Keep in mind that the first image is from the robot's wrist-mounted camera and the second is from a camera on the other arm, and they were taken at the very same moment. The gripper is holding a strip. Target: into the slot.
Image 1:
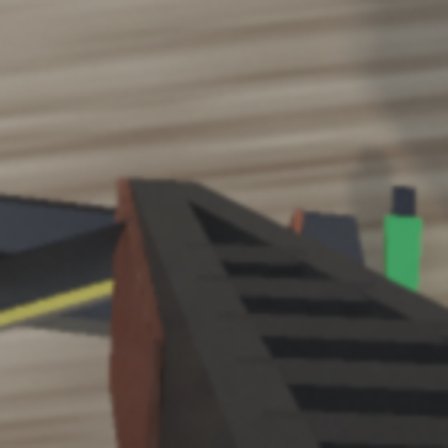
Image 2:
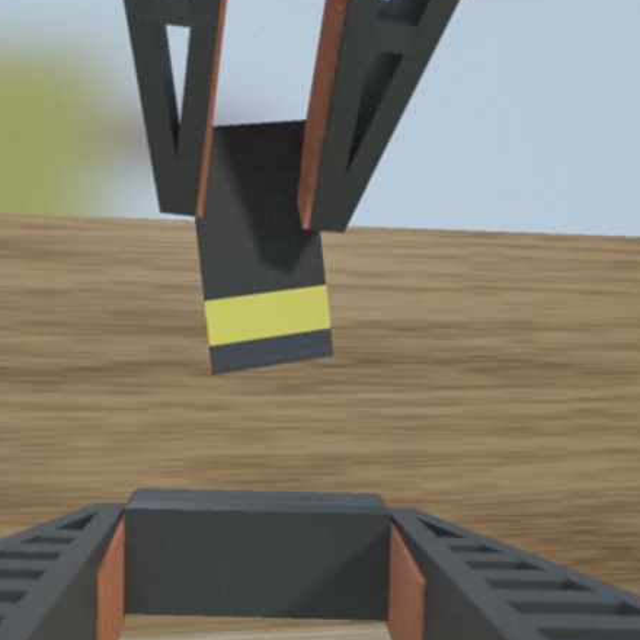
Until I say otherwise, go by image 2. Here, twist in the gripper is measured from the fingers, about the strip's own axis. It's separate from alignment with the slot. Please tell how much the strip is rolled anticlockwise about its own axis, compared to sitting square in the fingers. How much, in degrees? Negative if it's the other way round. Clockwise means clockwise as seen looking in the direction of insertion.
+17
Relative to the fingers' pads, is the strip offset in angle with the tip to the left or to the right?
right
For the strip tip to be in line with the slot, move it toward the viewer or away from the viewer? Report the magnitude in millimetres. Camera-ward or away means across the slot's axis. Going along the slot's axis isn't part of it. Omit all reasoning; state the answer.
5 mm away
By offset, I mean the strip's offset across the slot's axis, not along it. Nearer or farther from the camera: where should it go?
farther
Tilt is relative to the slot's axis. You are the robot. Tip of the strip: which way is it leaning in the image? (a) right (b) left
a
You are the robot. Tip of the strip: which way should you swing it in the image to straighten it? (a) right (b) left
b
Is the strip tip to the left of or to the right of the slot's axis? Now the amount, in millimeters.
2 mm right
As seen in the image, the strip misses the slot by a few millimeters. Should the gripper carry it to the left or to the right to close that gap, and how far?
To the left, 2 mm
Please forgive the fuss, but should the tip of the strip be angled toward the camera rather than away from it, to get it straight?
Yes
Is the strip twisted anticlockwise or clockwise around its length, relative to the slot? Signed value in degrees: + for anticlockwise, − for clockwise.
+22
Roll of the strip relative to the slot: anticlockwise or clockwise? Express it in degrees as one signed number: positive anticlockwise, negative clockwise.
+22
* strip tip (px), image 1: (83, 304)
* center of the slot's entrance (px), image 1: (76, 265)
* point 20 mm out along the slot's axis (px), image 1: (67, 233)
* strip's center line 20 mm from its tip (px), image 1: (36, 279)
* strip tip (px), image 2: (274, 365)
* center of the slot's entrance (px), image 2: (257, 497)
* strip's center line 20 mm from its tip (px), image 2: (258, 220)
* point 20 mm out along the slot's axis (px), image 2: (260, 359)
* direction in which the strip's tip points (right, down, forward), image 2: [0.11, 0.99, 0.08]
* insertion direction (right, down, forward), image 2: [-0.02, 1.00, 0.05]
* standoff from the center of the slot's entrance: 20 mm
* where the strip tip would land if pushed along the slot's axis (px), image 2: (271, 506)
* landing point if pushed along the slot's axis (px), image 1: (91, 329)
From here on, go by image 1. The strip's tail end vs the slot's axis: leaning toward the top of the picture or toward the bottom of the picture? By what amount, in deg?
1 degree down
